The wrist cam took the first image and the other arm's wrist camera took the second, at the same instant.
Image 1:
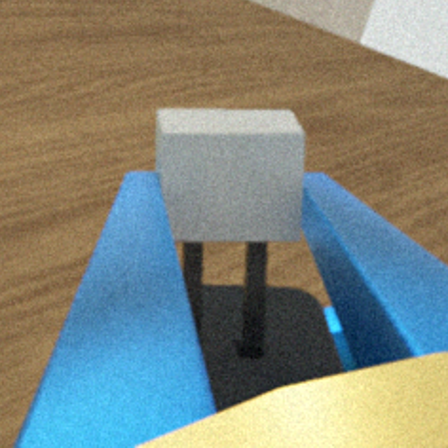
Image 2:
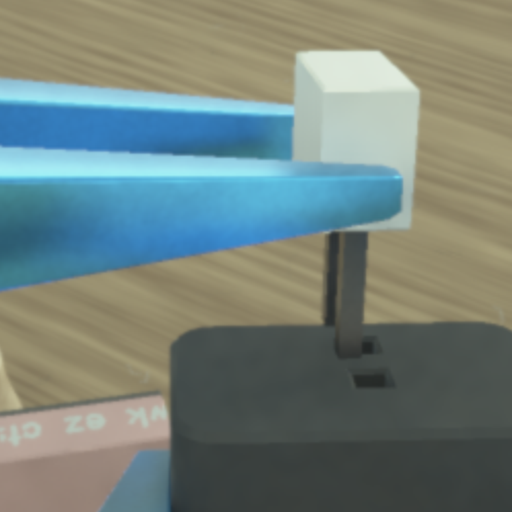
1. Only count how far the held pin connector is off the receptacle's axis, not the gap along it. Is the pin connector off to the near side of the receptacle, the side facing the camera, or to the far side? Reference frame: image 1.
near

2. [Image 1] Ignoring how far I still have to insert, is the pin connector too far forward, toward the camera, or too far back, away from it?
It's too far forward.

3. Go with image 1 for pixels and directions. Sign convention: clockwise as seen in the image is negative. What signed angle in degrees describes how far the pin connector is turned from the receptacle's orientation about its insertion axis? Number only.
3

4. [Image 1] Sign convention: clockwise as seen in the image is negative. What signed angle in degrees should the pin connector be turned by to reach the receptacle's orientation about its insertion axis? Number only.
-3

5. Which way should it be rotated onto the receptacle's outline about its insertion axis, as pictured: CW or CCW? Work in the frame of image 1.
CW
